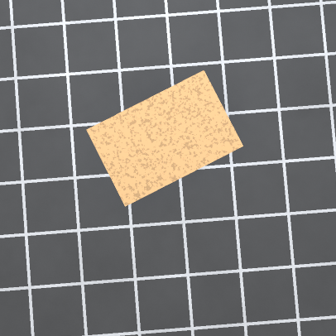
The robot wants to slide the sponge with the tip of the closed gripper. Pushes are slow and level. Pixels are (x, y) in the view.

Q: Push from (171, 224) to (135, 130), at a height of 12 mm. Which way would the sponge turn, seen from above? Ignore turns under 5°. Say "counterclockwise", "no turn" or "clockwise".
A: clockwise
